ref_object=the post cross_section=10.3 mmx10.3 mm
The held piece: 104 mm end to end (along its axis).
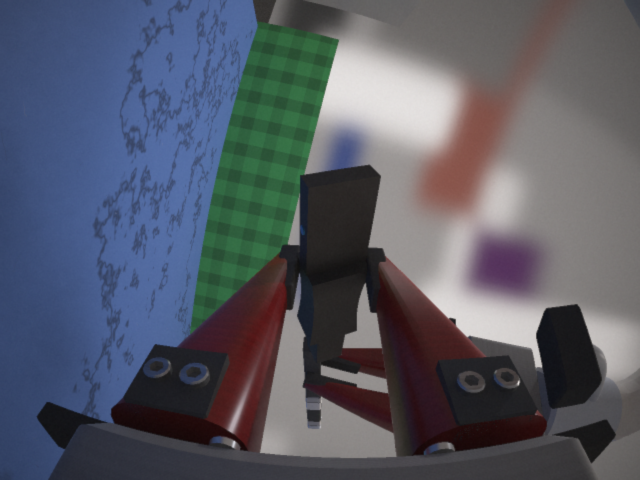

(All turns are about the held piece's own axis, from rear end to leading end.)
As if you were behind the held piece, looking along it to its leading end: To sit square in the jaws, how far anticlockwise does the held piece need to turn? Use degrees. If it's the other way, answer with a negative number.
-24

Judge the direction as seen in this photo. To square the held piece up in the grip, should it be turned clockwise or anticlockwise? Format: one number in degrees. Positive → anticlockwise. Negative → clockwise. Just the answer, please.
-24
